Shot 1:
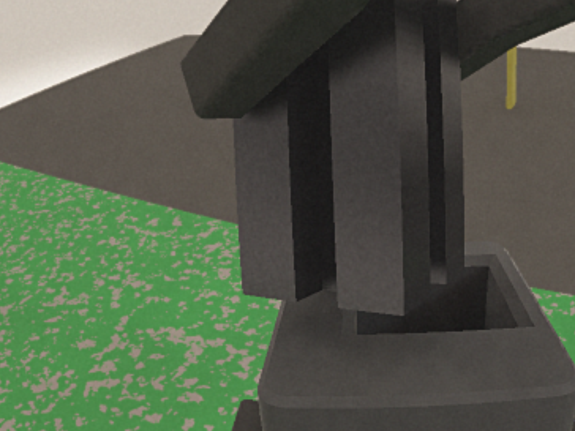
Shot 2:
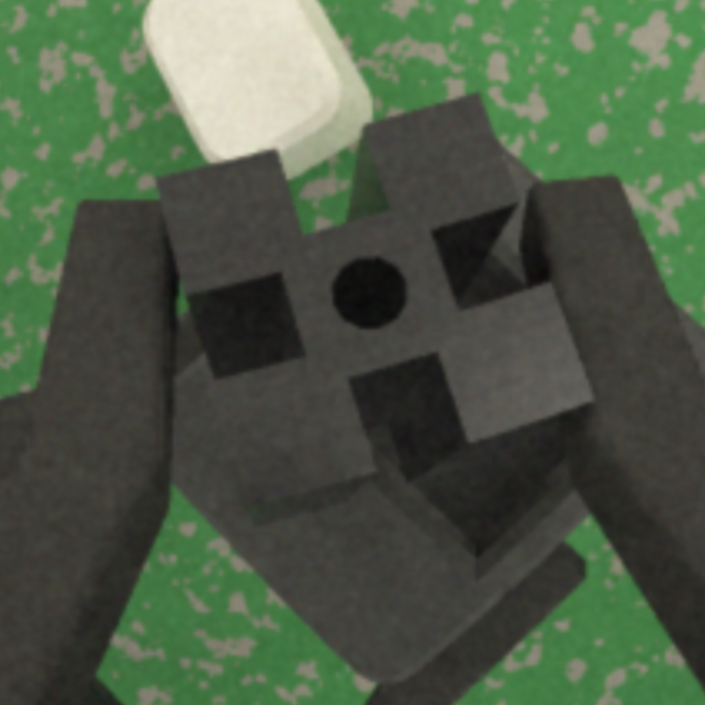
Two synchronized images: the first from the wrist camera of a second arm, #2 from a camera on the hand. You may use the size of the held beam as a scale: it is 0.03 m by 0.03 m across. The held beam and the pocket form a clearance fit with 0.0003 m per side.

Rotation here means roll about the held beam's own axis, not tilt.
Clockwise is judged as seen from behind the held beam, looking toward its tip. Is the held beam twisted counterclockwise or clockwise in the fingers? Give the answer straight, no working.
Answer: Counterclockwise

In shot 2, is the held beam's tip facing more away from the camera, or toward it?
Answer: Away

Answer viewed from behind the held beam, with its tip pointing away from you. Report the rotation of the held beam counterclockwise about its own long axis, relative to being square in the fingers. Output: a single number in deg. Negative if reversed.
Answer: 14

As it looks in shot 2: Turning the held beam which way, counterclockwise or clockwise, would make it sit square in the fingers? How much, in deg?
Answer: 14 degrees clockwise
